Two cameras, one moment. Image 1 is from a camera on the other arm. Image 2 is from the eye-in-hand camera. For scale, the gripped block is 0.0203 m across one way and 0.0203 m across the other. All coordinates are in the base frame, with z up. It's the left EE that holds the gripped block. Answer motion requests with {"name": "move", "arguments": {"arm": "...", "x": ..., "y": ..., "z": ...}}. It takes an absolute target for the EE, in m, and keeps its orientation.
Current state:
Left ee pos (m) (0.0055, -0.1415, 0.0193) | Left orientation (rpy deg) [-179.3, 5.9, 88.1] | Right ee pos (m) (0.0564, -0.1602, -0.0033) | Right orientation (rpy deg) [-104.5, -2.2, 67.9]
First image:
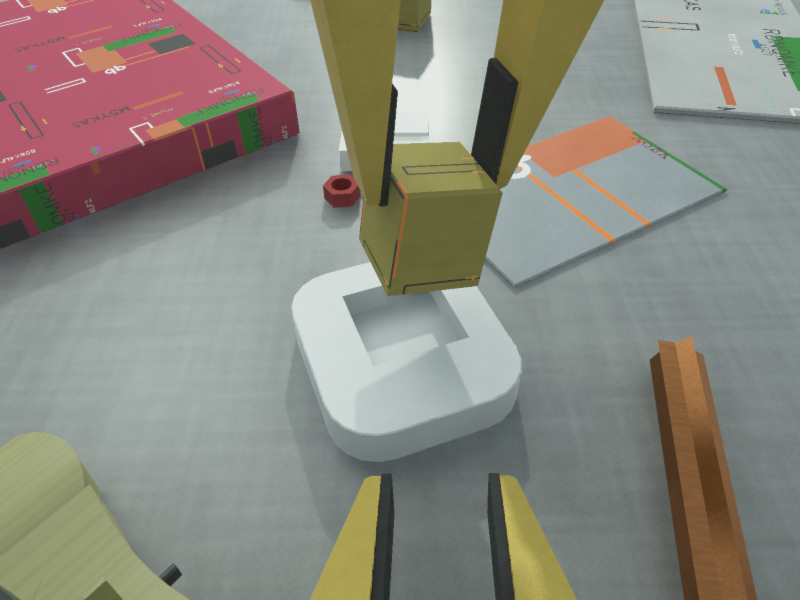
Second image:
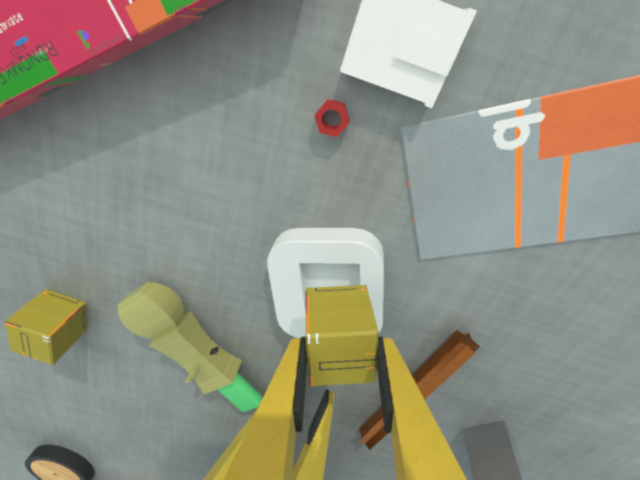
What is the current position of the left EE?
(0.0055, -0.1415, 0.0193)
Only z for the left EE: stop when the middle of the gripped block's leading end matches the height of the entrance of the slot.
{"name": "move", "arguments": {"arm": "left", "x": 0.0055, "y": -0.1415, "z": 0.0056}}
